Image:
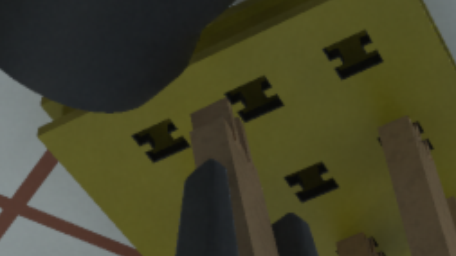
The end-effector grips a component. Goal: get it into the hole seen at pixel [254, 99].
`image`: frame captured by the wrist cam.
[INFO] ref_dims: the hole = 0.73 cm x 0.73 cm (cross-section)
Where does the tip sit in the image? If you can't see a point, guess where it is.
x=216, y=118
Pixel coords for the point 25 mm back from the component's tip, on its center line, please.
x=240, y=226
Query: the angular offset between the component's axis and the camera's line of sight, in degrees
38°
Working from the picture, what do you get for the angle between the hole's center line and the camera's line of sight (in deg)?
40°
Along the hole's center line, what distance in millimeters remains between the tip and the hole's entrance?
11.0 mm
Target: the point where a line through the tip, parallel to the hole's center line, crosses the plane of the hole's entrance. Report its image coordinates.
x=212, y=75
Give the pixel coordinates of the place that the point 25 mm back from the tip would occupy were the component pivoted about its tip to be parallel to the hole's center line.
x=226, y=234
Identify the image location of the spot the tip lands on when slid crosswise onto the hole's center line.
x=260, y=142
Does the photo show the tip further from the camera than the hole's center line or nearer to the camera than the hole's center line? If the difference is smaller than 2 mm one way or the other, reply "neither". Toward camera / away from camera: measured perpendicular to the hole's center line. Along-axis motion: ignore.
nearer
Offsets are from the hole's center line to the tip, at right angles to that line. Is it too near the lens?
Yes
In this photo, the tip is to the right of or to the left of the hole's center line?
left
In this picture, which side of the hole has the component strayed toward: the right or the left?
It has strayed toward the left.
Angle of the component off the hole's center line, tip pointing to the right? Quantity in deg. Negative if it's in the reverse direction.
-5
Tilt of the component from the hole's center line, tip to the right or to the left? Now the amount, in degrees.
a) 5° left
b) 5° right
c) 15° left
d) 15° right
a
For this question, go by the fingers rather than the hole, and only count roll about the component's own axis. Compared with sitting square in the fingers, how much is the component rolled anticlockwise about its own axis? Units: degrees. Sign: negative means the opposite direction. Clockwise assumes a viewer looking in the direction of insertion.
-20
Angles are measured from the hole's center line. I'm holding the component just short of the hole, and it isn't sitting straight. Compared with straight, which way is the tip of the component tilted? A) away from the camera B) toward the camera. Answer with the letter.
A
